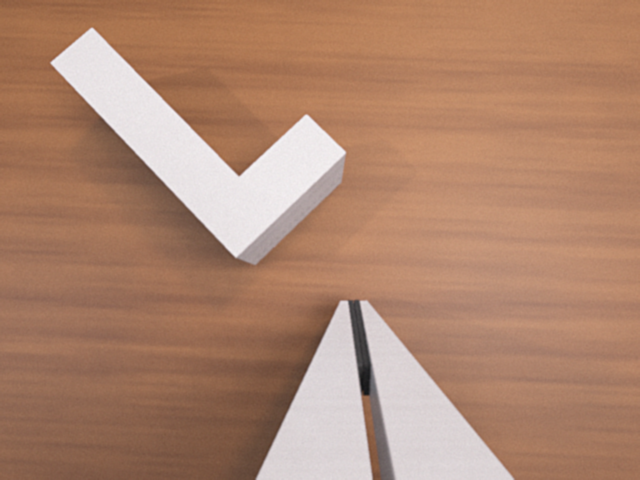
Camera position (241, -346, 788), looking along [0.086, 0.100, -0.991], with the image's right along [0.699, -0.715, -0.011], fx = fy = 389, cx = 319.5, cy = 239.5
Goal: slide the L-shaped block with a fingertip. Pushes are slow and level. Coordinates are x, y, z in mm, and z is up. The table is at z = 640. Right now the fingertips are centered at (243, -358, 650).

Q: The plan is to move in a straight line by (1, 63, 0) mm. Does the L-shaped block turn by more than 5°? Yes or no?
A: No

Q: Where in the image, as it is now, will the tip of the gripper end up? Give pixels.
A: (230, 187)
